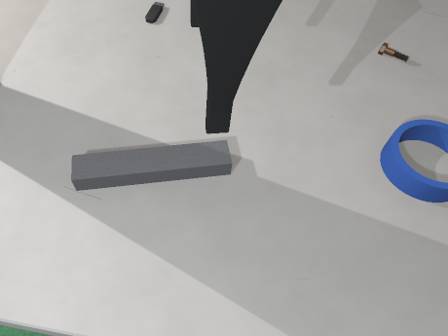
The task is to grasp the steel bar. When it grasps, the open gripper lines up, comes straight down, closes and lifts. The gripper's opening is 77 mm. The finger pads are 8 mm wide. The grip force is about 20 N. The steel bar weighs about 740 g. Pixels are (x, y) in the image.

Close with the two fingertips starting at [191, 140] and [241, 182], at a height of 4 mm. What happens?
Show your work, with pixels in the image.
Way in: clear.
The fingers overlap it by 15 mm from their tips.
Width at the pads: 41 mm
Once gripped, the pads press on it about 15° from head-on.
Weight: about 740 g
Center of mass: [152, 165], 68 mm horizontally from the middle of where it's gripped
That's more twist than the pads can resist.
Answer: It swings in the fingers, since they grip too far from its center of mass.
